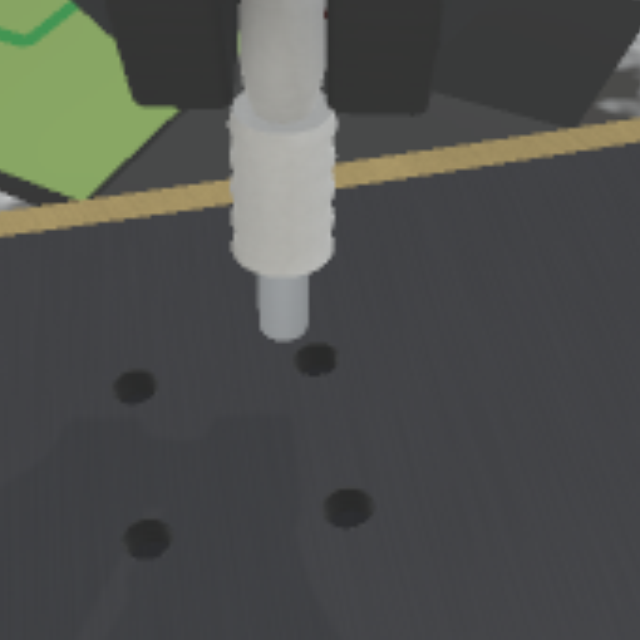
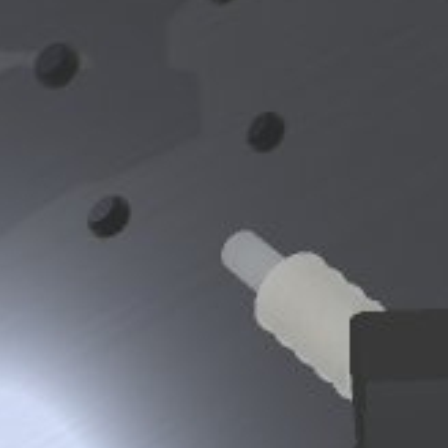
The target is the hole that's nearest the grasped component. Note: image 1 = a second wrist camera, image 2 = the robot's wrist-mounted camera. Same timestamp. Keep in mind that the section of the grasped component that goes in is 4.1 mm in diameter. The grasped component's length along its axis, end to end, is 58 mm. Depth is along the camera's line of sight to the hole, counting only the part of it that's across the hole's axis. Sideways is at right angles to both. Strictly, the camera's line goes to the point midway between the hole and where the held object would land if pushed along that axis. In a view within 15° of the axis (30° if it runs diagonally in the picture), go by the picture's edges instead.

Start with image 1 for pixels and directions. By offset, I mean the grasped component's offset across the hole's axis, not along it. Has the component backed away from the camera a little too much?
Yes

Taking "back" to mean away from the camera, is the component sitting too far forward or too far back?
too far back

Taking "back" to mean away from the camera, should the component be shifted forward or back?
forward

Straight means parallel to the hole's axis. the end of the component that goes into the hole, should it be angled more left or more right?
right

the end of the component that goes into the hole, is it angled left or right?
left

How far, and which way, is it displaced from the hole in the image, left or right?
3.4 mm left

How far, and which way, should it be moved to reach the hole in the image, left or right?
3.4 mm right

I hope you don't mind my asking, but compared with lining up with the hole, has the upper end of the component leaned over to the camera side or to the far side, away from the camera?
Far side

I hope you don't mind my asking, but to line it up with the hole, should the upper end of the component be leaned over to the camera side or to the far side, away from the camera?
Camera side

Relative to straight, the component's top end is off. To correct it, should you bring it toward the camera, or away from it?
toward
